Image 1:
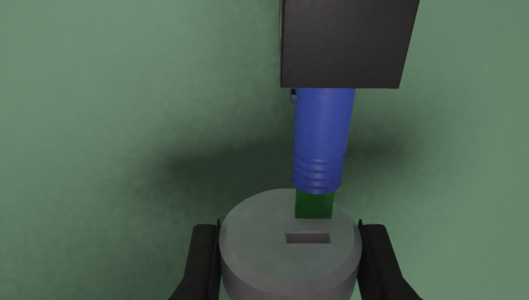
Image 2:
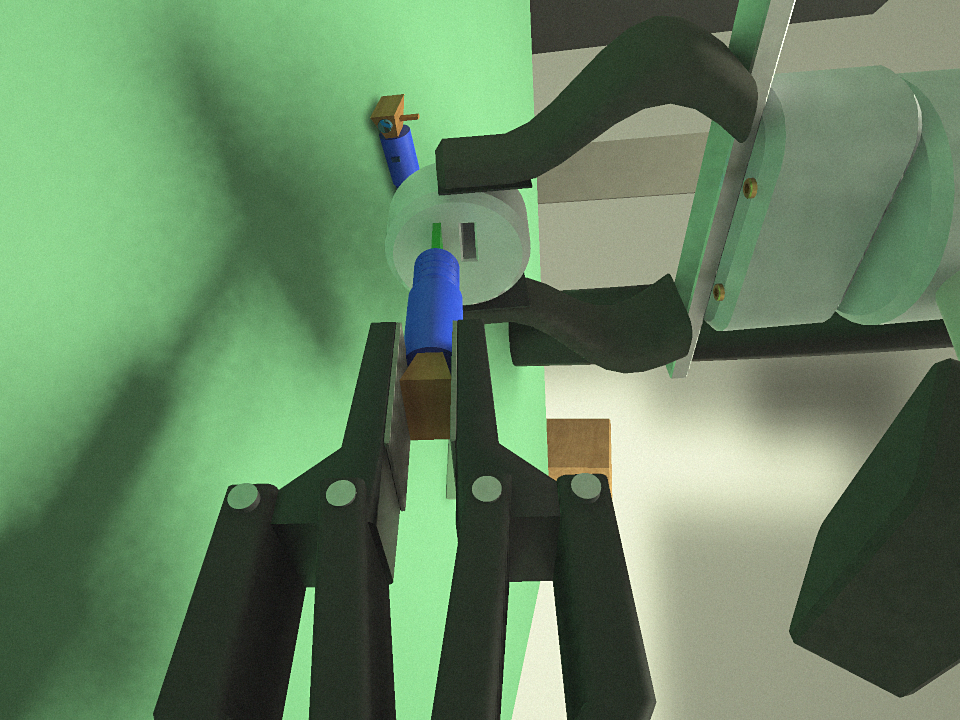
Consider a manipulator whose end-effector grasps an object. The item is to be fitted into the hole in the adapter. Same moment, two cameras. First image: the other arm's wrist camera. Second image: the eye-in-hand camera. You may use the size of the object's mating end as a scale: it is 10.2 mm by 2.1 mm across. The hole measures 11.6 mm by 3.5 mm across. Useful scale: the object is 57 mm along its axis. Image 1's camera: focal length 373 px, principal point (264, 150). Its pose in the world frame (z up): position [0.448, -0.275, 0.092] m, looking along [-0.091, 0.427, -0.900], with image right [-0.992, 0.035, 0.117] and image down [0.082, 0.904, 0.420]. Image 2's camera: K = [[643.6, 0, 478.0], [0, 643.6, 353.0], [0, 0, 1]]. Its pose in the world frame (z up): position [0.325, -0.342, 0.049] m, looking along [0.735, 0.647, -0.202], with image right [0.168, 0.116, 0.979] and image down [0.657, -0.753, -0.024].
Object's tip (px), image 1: (312, 216)
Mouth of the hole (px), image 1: (308, 236)
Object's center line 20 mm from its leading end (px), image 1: (318, 157)
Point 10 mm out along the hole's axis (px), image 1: (311, 208)
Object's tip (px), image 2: (438, 238)
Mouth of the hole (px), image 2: (468, 242)
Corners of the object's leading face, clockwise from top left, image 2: (433, 222), (440, 222), (443, 253), (436, 253)
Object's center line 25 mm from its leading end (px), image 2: (435, 303)
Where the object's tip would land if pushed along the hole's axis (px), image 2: (438, 238)
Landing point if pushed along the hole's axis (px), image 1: (312, 216)
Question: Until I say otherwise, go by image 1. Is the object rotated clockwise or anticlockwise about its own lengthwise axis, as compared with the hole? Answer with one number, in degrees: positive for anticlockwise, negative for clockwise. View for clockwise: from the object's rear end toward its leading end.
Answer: -1
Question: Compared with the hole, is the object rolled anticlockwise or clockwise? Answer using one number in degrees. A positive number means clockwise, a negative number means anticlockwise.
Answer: 1
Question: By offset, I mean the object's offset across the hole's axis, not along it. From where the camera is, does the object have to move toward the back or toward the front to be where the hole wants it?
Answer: front
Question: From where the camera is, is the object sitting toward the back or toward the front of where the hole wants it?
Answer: back
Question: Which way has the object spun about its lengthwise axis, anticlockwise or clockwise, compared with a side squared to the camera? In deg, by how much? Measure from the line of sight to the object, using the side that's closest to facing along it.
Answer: 9 degrees anticlockwise
